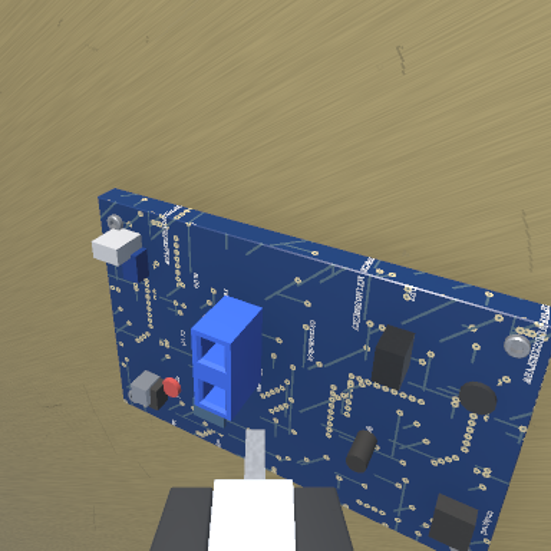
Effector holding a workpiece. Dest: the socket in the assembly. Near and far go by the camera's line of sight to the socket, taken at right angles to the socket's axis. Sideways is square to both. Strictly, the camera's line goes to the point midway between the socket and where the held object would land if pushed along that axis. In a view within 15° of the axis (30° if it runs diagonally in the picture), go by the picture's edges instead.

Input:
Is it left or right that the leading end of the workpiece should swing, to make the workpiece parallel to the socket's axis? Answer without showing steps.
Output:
right
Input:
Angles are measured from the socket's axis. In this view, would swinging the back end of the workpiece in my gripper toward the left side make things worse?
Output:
No
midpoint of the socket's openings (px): [211, 376]
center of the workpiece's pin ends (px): [256, 455]
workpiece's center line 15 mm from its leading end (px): [254, 533]
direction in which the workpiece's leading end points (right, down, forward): [0.00, -0.52, 0.85]
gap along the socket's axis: 0.007 m
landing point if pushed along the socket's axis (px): [273, 428]
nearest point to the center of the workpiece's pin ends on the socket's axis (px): [191, 399]
